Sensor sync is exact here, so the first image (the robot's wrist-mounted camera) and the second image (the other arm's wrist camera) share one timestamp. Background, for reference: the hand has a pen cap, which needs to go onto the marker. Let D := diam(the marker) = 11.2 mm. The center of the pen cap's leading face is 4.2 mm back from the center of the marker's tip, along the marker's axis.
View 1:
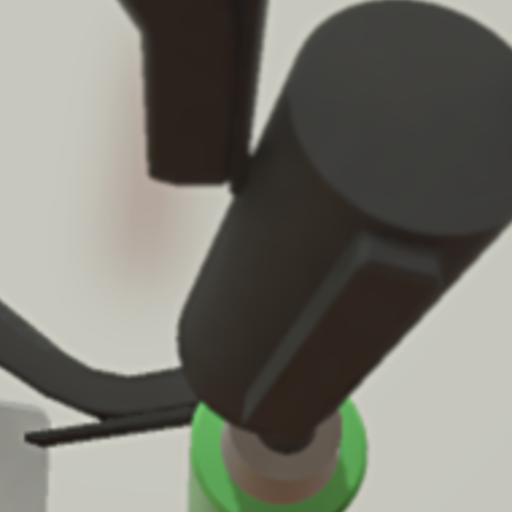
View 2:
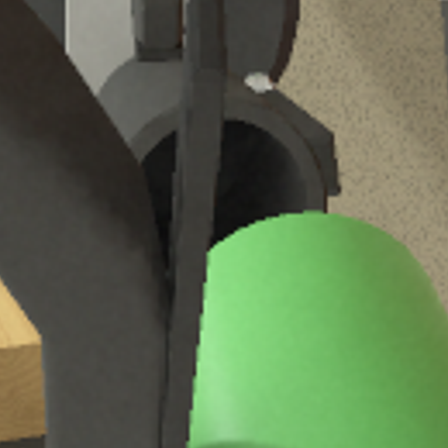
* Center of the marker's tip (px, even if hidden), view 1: x=290, y=408
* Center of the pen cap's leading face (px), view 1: x=266, y=346
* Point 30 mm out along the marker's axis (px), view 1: x=331, y=278
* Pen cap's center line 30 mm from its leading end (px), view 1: x=378, y=177
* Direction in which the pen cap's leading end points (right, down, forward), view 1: [-0.15, 0.48, 0.86]
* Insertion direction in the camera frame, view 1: [0.01, 0.45, 0.89]
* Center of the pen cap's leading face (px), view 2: x=217, y=210
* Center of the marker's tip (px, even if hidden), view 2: x=280, y=262
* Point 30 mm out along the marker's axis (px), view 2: x=243, y=128
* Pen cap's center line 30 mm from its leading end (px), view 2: x=179, y=146
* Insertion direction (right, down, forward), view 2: [0.00, 0.51, -0.86]
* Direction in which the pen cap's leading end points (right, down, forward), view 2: [0.04, 0.36, -0.93]
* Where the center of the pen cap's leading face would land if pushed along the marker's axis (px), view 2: x=221, y=232
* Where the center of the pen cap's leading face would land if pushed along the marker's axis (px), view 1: x=263, y=361
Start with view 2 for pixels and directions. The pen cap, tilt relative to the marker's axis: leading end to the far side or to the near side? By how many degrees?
Near side, 9°
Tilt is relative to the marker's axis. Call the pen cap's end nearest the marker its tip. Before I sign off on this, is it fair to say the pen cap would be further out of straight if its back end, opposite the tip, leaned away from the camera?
Yes
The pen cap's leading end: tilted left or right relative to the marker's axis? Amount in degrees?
Right, 5°
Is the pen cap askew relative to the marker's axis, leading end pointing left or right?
Right
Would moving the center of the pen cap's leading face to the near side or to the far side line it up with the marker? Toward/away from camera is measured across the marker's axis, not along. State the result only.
Far side
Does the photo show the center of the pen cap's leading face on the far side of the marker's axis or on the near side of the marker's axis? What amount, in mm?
Near side, 3 mm
